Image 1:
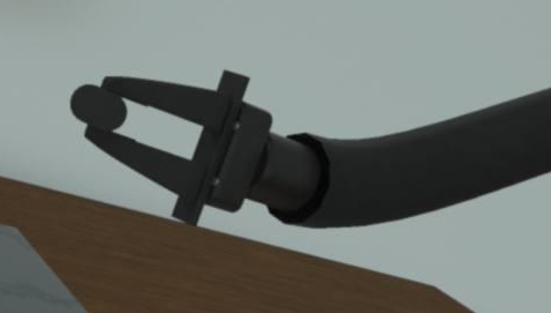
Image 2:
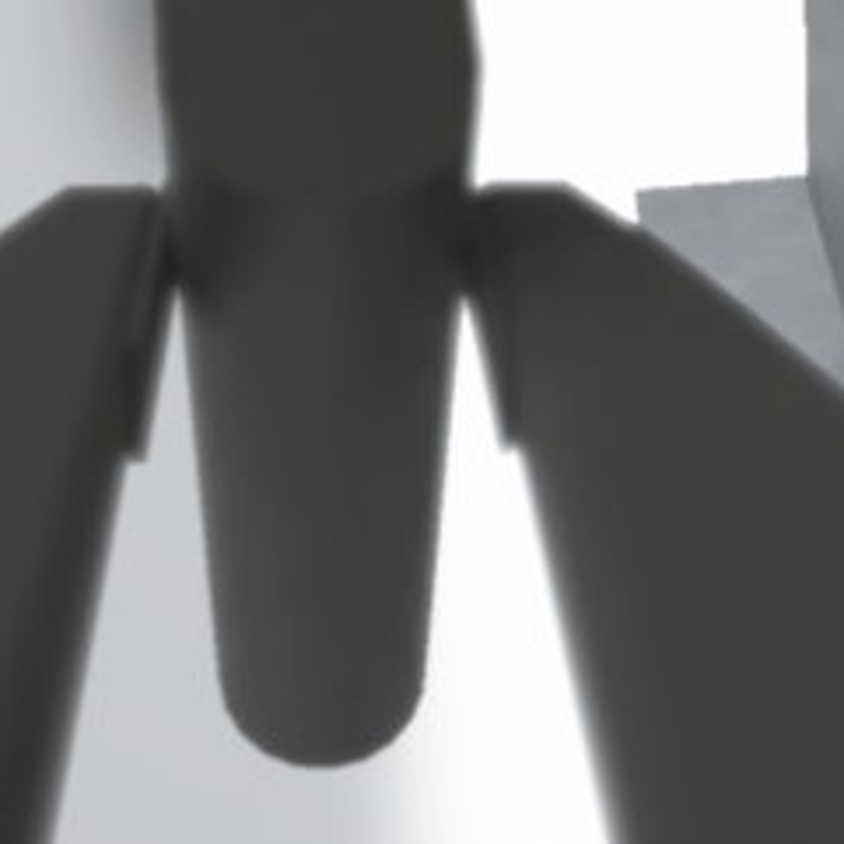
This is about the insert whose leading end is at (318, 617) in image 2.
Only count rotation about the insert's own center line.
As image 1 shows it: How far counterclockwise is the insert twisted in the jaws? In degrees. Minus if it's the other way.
-3
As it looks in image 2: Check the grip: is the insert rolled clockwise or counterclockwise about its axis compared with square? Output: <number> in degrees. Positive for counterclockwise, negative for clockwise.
3
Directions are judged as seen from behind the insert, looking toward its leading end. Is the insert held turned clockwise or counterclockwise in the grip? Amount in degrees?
counterclockwise, 3°
